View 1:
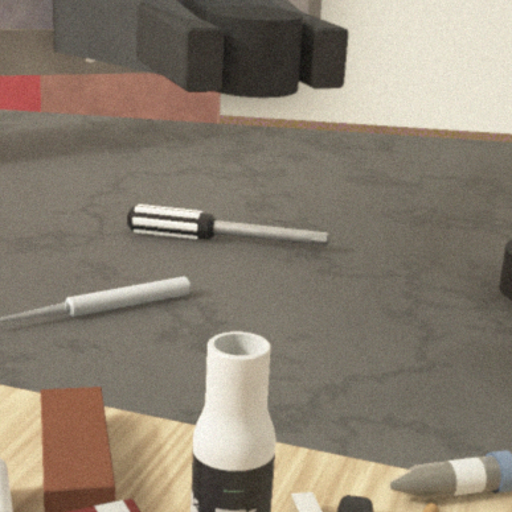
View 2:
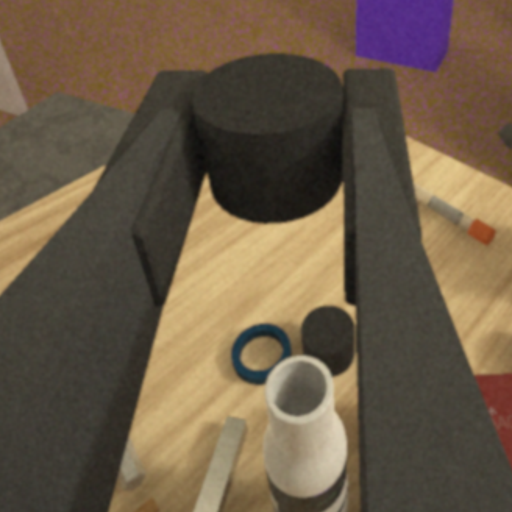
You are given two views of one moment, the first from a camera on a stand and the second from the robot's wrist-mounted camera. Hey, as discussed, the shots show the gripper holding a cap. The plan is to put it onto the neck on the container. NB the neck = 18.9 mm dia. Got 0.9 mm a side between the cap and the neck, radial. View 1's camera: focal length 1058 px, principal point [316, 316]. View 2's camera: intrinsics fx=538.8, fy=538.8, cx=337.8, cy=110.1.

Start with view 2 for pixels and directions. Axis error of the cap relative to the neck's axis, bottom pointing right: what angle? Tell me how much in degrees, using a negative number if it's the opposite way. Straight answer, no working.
0
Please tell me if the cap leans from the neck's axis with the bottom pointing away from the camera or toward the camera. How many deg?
0°
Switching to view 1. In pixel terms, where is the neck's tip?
[239, 344]
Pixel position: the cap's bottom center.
[251, 87]
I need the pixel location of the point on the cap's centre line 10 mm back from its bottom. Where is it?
[253, 50]
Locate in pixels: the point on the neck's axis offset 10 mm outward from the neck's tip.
[240, 314]
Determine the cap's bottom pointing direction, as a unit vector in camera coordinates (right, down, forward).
[-0.07, 0.91, 0.40]
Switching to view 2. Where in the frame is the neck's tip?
[298, 387]
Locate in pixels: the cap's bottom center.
[277, 176]
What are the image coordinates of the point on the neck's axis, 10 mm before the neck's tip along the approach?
[296, 367]
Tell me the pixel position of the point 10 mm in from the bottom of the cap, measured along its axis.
[272, 135]
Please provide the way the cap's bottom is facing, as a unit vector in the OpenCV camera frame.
[0.01, 0.82, 0.57]
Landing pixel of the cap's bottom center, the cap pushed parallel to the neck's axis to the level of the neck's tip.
[298, 389]
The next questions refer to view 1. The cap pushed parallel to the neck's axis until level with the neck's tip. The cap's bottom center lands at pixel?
[238, 343]
